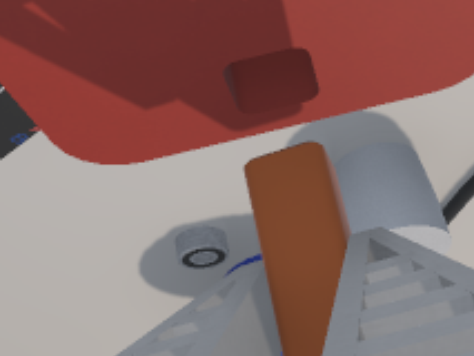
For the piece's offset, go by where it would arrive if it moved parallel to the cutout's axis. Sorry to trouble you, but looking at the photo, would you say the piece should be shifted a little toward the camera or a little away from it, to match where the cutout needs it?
toward
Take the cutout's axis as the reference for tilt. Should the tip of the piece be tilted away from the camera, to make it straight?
Yes
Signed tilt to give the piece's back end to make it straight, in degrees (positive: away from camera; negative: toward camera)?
-3°
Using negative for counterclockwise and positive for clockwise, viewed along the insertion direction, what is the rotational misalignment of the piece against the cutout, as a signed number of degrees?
-6°
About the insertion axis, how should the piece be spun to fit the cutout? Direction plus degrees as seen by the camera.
CW 6°
